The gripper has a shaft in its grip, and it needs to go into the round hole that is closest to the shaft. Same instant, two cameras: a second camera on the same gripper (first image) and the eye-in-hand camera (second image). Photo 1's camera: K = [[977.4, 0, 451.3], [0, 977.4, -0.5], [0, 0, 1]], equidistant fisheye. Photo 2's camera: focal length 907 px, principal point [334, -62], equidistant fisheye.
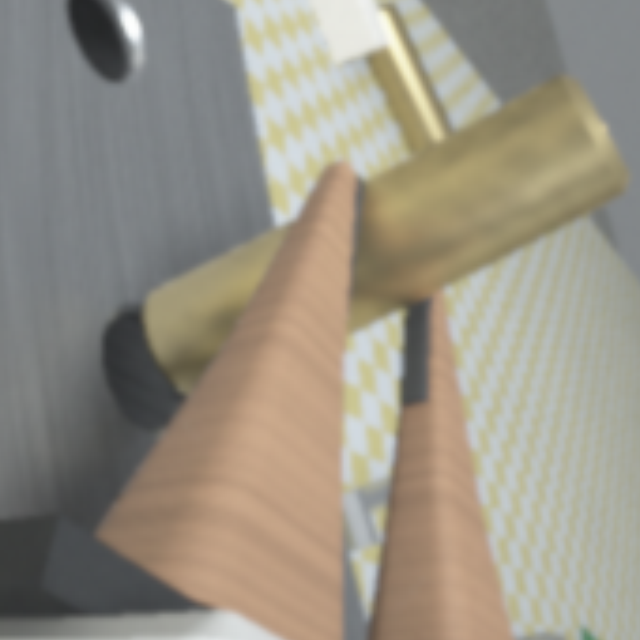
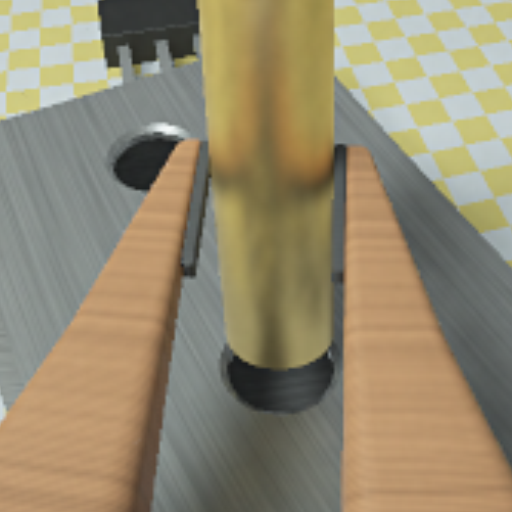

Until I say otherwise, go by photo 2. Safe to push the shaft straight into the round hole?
No. Tilt the shaft's back end 9.7° nearer to the camera, pivoting on its tip. Move the shaft 2.9 mm nearer to the camera. Then push it straight in.
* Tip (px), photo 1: [174, 349]
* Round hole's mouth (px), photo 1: [148, 369]
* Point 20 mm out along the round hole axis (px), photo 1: [245, 340]
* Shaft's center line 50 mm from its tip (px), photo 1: [436, 217]
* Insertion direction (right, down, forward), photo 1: [-0.89, 0.40, 0.22]
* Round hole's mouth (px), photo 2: [280, 363]
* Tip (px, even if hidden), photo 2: [280, 337]
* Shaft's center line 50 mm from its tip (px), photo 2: [270, 119]
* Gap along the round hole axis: 5.1 mm
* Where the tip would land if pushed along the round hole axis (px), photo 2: [281, 351]
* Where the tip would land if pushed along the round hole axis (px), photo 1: [151, 356]

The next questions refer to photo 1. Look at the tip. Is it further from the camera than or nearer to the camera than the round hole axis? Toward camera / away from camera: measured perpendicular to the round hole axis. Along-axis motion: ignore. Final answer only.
Further
